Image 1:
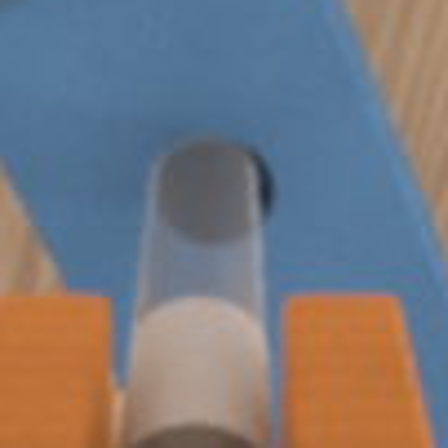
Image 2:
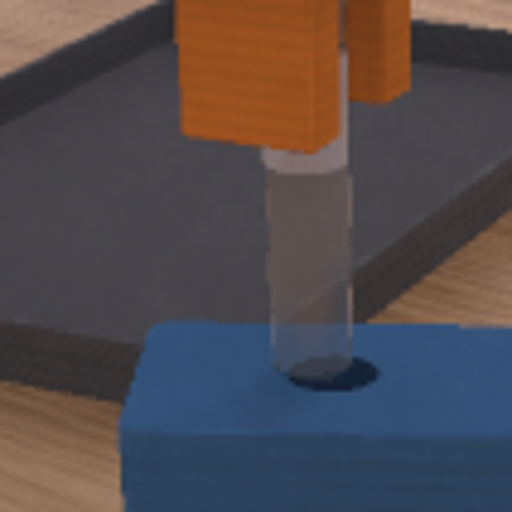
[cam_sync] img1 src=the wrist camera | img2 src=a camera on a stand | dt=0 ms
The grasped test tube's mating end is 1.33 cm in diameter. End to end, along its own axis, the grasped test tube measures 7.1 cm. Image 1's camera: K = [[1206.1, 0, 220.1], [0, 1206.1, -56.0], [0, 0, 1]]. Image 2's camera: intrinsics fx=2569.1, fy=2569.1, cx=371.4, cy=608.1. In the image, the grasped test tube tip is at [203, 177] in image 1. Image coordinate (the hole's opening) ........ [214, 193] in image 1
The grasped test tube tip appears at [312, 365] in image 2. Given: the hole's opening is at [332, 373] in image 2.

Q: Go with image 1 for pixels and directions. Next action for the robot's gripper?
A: Move the grasped test tube 1 mm right and 3 mm away from the camera. Then push it straight in.

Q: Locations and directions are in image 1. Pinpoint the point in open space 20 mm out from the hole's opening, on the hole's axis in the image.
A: [216, 284]

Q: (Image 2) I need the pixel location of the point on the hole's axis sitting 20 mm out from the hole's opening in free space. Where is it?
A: [330, 258]

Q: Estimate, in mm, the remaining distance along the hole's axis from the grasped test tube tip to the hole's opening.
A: 1 mm

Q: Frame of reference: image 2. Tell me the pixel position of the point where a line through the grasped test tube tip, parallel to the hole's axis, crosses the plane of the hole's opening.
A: [312, 373]

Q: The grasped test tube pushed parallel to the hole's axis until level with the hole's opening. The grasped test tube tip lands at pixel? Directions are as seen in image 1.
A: [203, 172]
